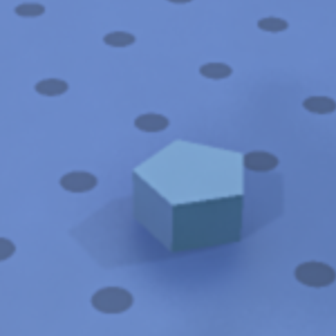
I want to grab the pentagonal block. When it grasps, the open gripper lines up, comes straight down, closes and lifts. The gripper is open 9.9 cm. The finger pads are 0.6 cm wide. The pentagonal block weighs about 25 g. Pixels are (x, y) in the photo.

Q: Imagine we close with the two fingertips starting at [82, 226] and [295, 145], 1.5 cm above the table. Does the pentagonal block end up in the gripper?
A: Yes
